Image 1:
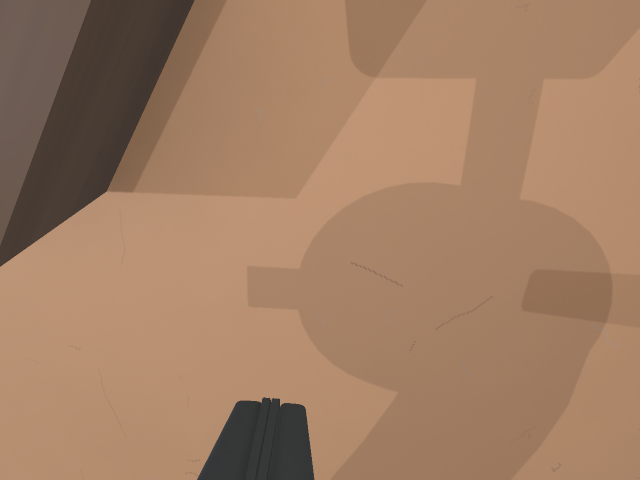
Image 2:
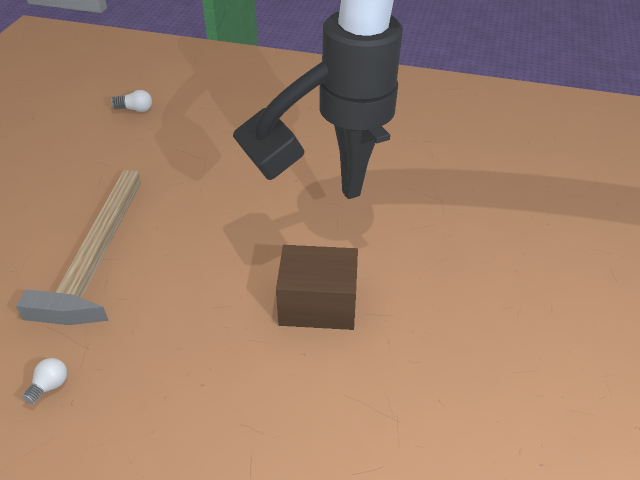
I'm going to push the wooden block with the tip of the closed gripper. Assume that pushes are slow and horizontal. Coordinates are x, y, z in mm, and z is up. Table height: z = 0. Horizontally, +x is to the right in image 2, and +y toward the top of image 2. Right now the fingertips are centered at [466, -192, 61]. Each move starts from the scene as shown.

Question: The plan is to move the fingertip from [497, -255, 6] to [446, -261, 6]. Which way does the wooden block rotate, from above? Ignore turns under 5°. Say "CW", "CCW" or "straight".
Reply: CCW

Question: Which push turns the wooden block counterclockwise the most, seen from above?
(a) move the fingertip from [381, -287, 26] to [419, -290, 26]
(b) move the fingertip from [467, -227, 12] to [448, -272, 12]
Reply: (a)

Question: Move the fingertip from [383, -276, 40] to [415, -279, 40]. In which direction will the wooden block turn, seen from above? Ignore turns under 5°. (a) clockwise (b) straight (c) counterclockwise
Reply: b

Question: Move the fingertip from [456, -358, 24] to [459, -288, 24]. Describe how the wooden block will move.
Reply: It slides, and turns counterclockwise by about 35° (seen from above).

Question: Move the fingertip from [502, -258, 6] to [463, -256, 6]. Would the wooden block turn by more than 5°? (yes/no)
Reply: yes

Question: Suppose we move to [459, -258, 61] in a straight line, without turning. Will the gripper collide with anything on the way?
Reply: No

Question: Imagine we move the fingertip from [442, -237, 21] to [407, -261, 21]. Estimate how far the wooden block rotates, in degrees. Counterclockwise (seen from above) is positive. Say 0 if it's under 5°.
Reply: 27

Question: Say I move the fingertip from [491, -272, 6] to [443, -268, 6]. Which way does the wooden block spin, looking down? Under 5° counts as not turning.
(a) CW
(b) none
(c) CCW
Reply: c
